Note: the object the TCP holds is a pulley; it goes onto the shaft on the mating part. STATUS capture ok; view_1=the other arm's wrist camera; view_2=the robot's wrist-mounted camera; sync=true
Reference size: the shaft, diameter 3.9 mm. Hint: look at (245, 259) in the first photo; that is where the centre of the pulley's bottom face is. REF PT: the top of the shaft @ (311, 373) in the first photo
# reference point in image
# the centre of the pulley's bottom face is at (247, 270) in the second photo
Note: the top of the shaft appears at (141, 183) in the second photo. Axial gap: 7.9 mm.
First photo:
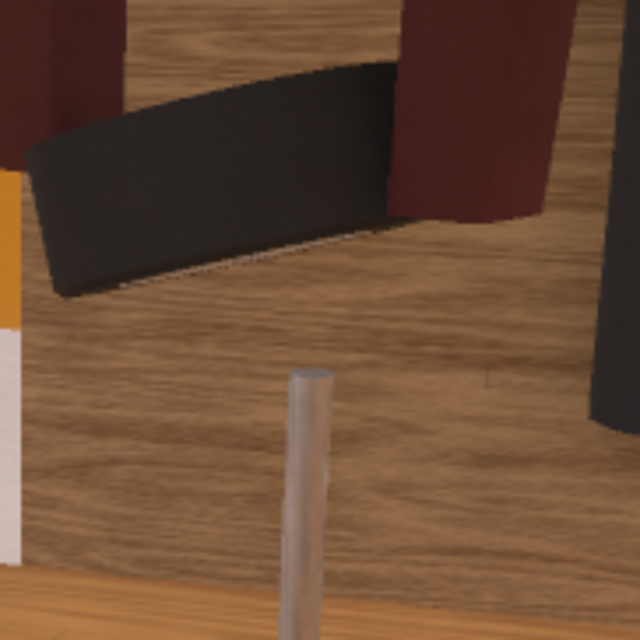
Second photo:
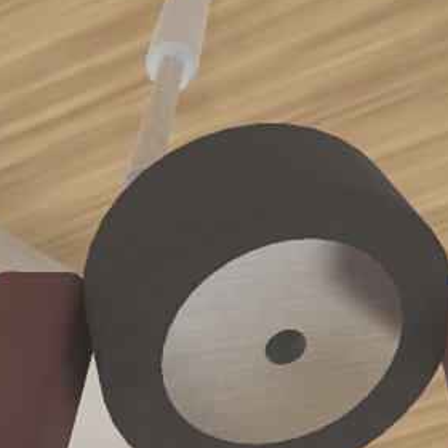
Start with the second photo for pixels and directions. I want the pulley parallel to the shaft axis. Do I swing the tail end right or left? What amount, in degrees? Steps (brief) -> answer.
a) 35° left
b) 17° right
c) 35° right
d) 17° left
Leading end at (247, 270)
10 mm back along its center line: (274, 324)
If it were straight, that would be at (245, 326)
The difference has a component of 28.6 px right
At about 9.82 px/mm, that's 28.6 / 9.82 = 2.9 mm
Its tail end leans asin(2.9 / 10) = 17° that way, so its leading end points left
So: d
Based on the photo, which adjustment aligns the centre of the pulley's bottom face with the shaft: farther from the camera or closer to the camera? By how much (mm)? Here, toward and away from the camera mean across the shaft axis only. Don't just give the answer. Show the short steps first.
The second photo: leading end at (247, 270), shaft at (141, 183)
The first photo: leading end at (245, 259), shaft at (311, 373)
Let g be the gap along the axis, d the offset away from the second photo's camera, and s the offset to the right in the second photo
s ≈ 13.3 mm
In the second photo it looks 6.5 mm out along the axis: 0.49 g + 0.86 d - 0.11 s = 6.5
In the first photo it looks 10.4 mm out along the axis: 0.98 g + 0.16 d + 0.15 s = 10.4
Solving: g = 7.8 mm, d = 4.8 mm
So: Closer, 4.8 mm
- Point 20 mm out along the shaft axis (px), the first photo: (322, 143)
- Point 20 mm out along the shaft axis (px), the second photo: (116, 282)
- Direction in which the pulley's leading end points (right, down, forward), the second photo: [-0.27, -0.46, 0.85]
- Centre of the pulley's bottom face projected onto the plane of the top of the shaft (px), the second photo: (249, 233)
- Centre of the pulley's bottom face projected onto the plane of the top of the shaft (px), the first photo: (242, 342)
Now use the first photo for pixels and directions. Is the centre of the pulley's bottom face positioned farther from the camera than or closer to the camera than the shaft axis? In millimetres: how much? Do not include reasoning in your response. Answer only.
Farther, 12.5 mm
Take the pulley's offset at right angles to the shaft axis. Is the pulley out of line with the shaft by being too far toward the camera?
No
